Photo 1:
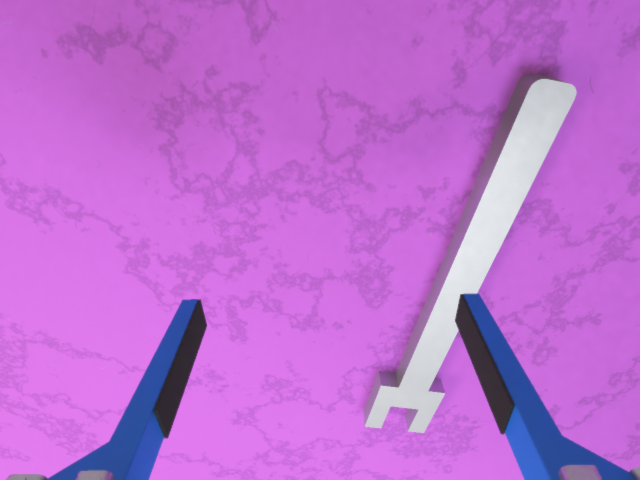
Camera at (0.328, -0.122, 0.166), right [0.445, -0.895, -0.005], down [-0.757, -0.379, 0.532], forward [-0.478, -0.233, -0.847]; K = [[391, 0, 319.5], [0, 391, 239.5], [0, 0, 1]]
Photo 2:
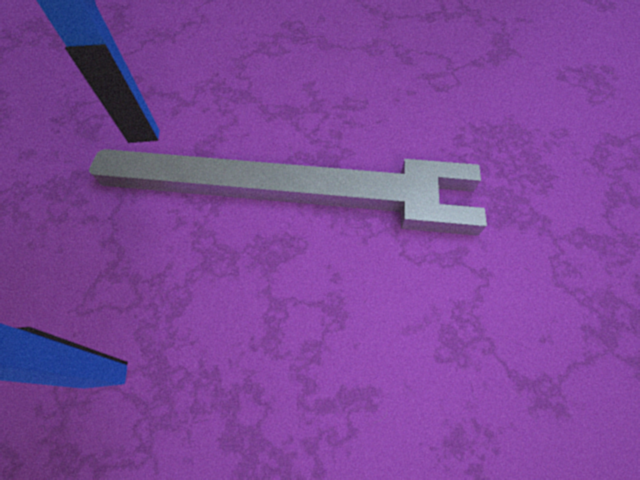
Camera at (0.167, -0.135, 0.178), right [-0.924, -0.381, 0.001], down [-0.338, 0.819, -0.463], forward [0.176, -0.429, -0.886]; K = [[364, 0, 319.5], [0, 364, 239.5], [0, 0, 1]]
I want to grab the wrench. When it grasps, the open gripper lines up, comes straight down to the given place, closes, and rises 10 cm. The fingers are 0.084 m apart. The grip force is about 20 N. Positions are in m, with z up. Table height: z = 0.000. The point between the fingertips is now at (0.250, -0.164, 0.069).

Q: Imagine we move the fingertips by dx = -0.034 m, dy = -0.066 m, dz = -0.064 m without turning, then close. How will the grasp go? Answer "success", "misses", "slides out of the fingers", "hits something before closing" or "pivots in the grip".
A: success

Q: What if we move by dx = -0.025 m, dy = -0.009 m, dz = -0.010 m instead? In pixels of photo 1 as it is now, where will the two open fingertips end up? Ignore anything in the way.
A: (212, 344) and (428, 340)

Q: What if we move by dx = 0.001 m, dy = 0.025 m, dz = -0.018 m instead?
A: (149, 252) and (385, 246)

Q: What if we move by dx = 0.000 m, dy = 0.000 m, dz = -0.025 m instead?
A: (220, 268) and (438, 263)

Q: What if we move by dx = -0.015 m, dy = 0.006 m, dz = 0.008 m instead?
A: (165, 353) and (420, 349)

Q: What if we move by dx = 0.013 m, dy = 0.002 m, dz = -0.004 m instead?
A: (214, 275) and (473, 270)

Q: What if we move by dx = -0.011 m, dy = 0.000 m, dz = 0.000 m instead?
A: (194, 333) and (437, 329)

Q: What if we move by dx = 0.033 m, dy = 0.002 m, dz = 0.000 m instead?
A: (233, 234) and (523, 227)
